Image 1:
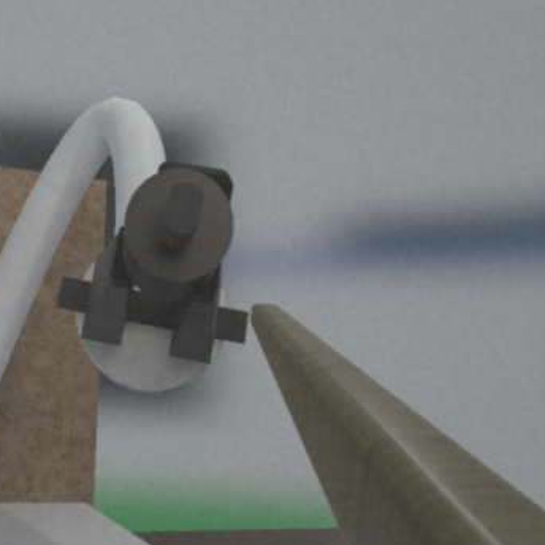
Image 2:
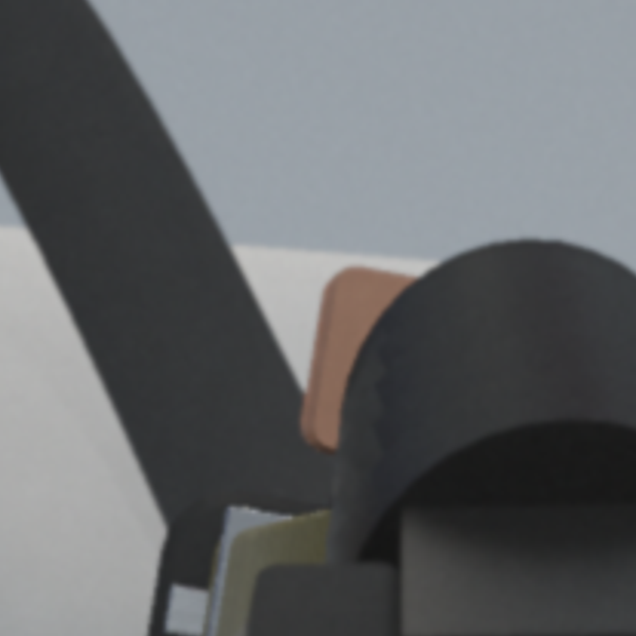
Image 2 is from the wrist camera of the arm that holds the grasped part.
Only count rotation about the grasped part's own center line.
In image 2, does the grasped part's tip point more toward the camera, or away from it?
Away
